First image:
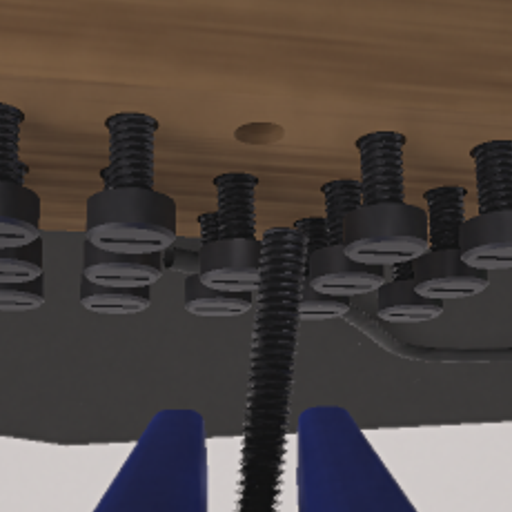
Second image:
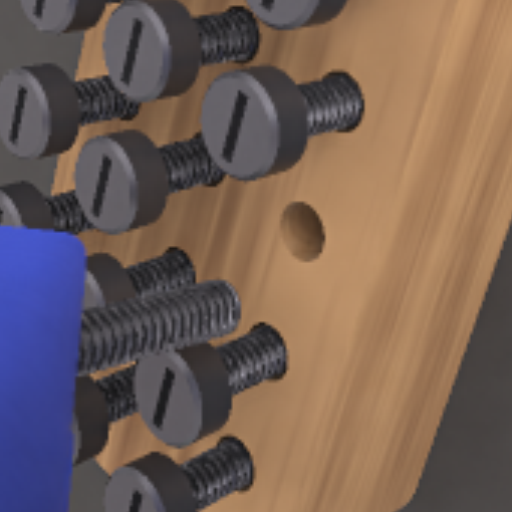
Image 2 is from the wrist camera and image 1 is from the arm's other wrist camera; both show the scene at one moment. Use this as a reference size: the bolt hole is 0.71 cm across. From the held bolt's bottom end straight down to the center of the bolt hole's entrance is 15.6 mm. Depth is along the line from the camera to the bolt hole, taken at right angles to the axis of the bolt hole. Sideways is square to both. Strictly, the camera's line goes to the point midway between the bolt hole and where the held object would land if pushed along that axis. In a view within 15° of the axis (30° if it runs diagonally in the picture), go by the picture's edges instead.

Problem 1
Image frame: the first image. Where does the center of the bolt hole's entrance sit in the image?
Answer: (259, 133)

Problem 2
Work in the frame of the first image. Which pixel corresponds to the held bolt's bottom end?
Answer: (285, 234)

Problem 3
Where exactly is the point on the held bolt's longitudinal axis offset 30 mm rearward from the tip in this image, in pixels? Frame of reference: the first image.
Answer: (261, 469)

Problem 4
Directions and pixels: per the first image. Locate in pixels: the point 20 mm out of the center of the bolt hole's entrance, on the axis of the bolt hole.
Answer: (262, 276)

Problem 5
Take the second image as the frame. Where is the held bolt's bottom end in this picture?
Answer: (222, 306)

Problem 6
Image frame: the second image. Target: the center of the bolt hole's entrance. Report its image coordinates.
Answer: (302, 231)

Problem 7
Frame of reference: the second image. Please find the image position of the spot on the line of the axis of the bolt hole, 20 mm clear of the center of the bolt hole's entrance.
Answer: (168, 278)

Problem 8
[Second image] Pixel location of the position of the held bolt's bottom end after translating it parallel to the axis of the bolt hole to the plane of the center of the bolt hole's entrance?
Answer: (323, 266)

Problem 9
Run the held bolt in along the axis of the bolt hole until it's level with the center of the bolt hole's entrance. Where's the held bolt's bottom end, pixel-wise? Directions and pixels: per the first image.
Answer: (282, 120)

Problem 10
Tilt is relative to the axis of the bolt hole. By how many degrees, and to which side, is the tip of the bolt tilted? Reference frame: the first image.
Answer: 7.1° to the right

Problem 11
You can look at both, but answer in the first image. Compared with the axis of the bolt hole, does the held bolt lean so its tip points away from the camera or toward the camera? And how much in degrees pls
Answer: Away, 1.4°

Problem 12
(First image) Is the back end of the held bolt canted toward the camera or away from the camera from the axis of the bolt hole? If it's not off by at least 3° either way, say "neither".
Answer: neither

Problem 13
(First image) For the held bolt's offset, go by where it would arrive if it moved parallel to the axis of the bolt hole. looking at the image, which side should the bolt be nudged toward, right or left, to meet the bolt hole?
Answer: left

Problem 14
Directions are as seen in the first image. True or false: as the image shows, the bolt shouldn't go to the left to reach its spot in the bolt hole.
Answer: False

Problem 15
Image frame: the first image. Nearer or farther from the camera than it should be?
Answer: nearer
